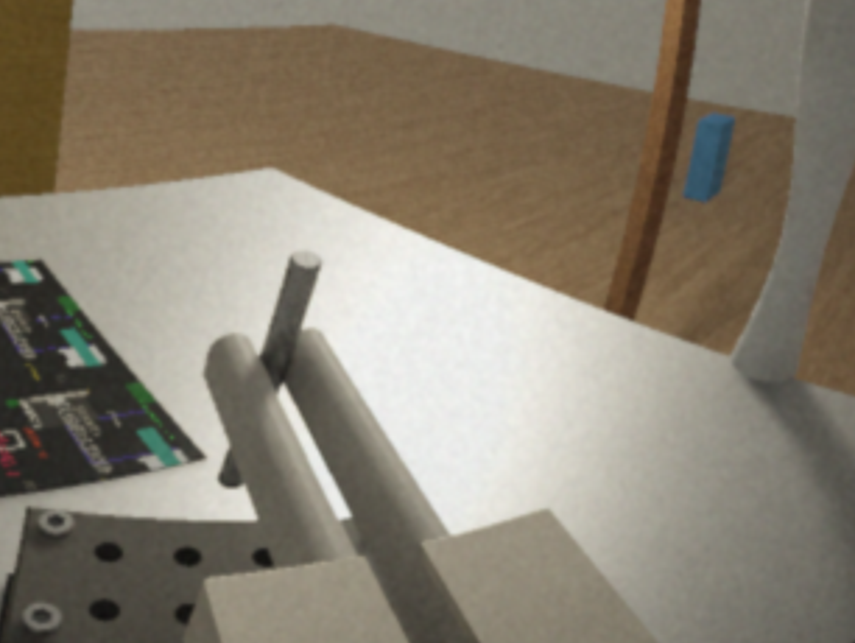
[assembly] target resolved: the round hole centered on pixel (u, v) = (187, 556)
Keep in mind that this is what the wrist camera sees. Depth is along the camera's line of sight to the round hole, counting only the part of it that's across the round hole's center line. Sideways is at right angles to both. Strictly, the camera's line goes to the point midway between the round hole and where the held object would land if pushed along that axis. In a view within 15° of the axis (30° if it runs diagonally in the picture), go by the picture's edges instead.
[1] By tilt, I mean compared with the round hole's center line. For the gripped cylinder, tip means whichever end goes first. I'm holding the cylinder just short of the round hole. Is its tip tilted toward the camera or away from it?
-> Away from the camera.
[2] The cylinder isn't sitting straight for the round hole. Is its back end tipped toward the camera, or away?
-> Toward
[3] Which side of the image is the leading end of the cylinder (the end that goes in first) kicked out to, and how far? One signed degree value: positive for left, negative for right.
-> 3°
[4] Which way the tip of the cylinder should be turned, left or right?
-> It should be turned to the right.
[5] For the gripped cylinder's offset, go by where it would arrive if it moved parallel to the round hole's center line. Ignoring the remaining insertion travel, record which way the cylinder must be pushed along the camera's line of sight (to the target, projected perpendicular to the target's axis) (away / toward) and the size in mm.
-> Toward, 4 mm
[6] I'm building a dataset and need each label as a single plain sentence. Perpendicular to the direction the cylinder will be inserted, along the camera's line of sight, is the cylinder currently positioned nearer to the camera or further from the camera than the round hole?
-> It is positioned further from the camera.
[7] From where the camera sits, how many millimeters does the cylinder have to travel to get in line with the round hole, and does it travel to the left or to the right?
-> 3 mm, to the left
